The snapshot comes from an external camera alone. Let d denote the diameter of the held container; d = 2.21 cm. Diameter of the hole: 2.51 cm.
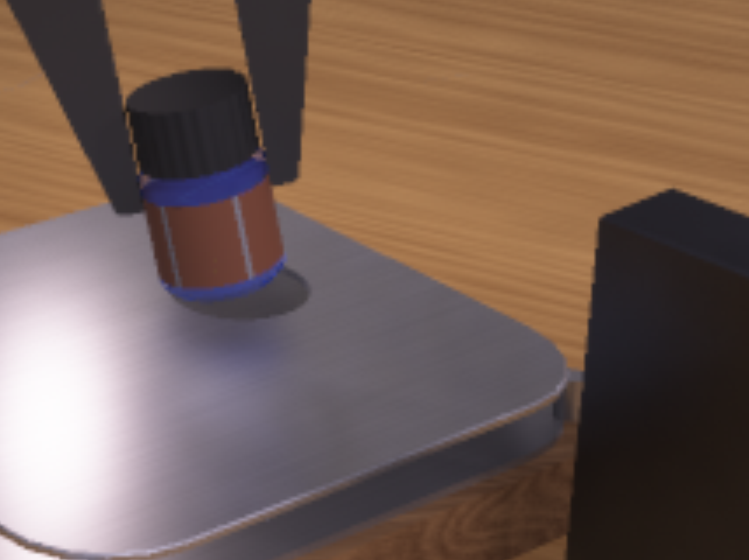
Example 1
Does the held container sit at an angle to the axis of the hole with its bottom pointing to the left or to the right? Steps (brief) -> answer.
Bottom at (224, 279)
30 mm back along its center line: (191, 119)
If it were straight, that would be at (229, 118)
The difference has a component of 37.4 px to the left
At about 5.91 px/mm, that's 37.4 / 5.91 = 6.3 mm
Its back end leans asin(6.3 / 30) = 12° that way, so its bottom points to the right
Answer: right
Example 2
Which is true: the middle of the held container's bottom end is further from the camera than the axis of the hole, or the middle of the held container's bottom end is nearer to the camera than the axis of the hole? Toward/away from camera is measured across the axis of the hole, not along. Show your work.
Bottom at (224, 279), hole at (239, 288)
Gap along the axis ≈ 4.1 mm
Pushed straight in, it lands at (223, 300)
Its miss has a component of 12.5 px nearer to the camera
Scale that way ≈ 2.46 px/mm
Offset = 12.5 / 2.46 = 5.1 mm
Answer: nearer
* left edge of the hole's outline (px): (168, 286)
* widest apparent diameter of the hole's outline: 141 px
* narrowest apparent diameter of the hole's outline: 61 px
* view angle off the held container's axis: 67°
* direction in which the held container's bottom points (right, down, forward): [0.20, 0.91, 0.36]
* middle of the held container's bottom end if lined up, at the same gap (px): (240, 267)
